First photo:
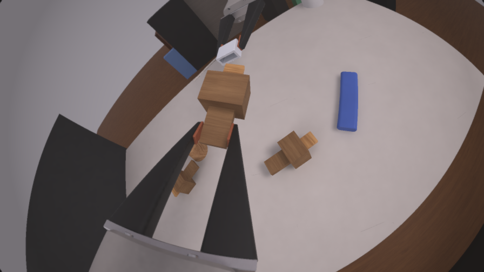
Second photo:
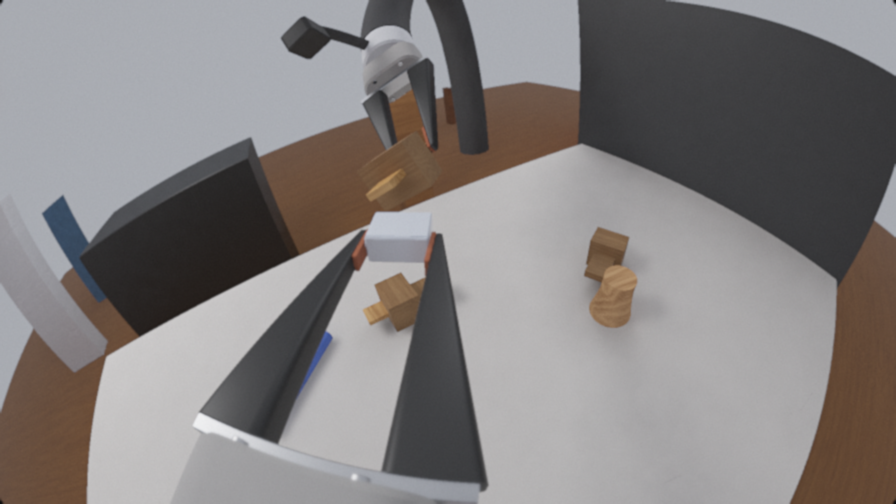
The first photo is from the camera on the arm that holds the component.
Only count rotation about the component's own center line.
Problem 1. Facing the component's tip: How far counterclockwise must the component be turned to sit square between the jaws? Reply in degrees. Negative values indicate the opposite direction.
0
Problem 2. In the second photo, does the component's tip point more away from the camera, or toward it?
toward
